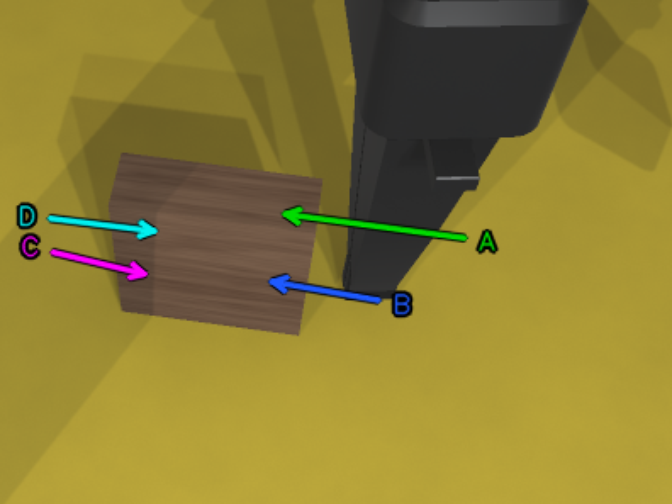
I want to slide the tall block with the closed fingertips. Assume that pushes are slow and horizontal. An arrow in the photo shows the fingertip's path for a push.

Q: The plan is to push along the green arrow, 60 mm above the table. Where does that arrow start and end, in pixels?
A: From [464, 238] to [285, 214]

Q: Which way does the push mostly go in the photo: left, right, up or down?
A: left

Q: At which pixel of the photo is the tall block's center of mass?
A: [215, 249]

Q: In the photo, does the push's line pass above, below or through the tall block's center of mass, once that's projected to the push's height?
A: Through it

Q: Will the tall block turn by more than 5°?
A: No
